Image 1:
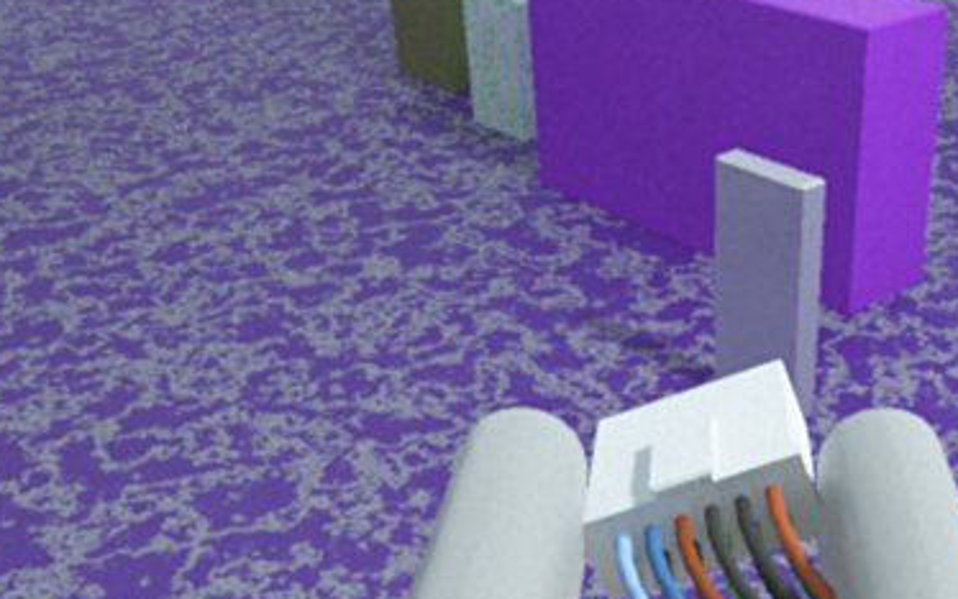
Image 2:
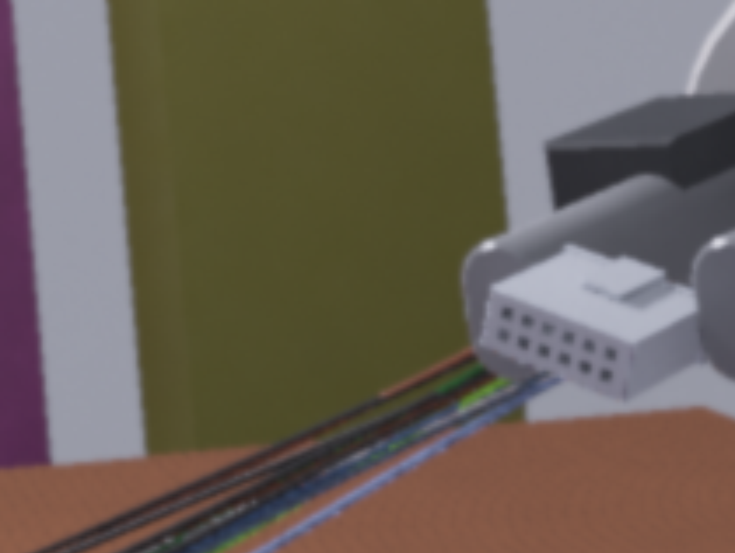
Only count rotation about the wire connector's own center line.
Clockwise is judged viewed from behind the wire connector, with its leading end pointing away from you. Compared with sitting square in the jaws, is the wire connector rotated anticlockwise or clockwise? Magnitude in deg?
anticlockwise, 20 deg

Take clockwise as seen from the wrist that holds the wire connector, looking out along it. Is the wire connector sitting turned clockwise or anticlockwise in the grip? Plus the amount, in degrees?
anticlockwise, 20 deg

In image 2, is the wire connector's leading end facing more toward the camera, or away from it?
toward

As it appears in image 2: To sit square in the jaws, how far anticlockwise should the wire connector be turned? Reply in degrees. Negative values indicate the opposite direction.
+20
